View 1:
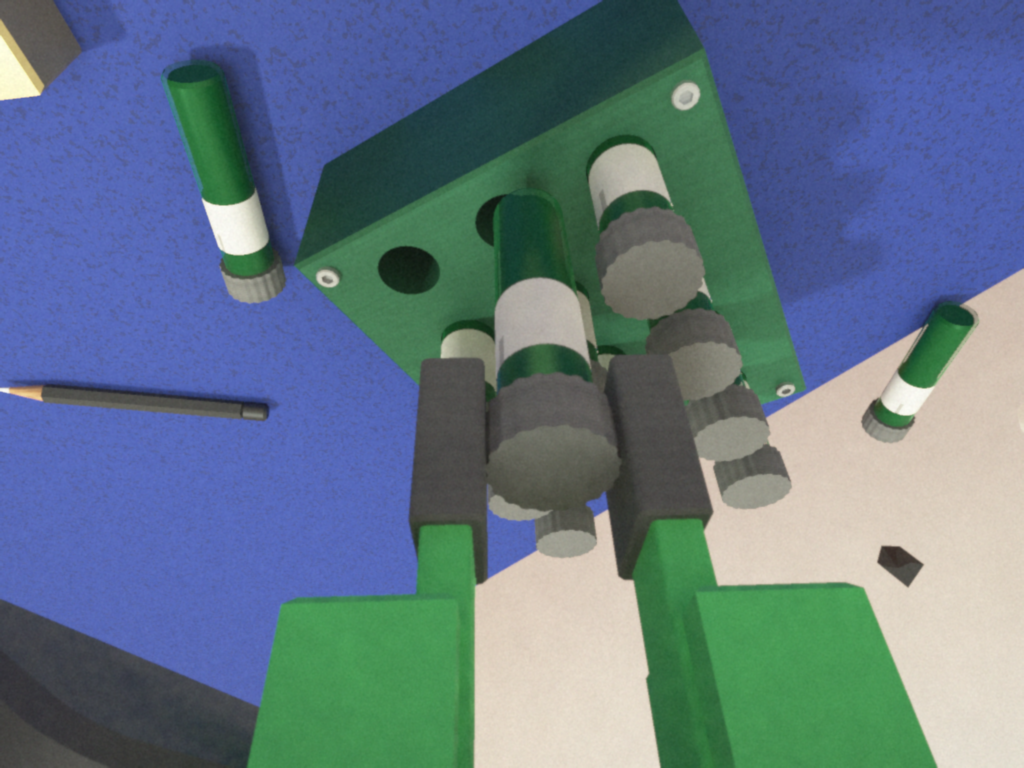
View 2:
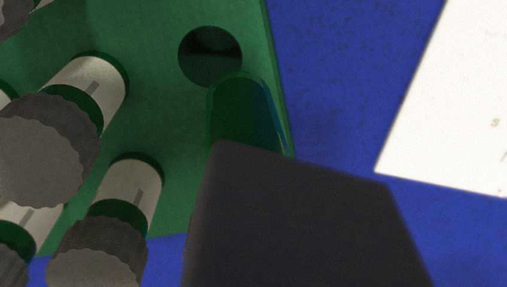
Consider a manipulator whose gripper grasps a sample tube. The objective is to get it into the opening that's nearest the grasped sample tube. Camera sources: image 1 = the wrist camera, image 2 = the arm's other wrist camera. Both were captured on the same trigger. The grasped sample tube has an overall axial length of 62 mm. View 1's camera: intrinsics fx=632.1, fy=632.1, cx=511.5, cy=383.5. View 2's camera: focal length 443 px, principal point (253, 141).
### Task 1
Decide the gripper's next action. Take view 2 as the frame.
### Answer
Swing the sample tube's tail end 6 degrees left, pivoting on its tip. Move the sample tube 7 mm left and 4 mm closer to the camera. Then push it straight in.
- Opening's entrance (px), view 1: (508, 222)
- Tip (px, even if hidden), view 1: (528, 217)
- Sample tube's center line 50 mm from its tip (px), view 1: (546, 400)
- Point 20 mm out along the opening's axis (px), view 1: (511, 284)
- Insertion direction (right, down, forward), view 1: [-0.03, -0.76, 0.65]
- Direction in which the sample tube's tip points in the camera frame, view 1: [-0.03, -0.69, 0.72]
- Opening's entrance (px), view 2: (210, 57)
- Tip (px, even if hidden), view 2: (238, 99)
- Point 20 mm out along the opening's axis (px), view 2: (200, 94)
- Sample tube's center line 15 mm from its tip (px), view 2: (244, 136)
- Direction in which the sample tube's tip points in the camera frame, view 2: [-0.10, -0.51, 0.86]
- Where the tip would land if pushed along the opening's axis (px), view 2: (239, 82)
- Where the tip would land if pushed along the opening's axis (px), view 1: (525, 190)
